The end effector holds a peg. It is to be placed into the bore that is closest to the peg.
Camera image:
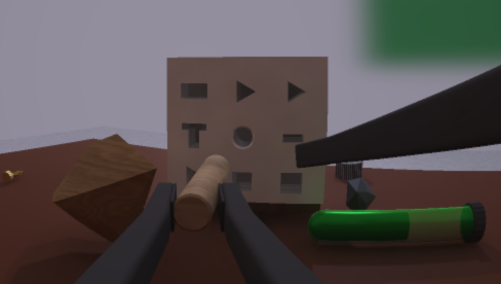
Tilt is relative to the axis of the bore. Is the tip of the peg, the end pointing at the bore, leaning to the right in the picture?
No

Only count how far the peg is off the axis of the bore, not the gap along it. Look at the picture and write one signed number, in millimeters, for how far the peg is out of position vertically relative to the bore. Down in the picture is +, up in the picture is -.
+2 mm

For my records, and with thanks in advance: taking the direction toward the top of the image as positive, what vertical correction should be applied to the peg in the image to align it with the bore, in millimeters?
+2 mm

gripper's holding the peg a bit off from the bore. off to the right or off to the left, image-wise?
to the left

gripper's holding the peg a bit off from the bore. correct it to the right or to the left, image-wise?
to the right
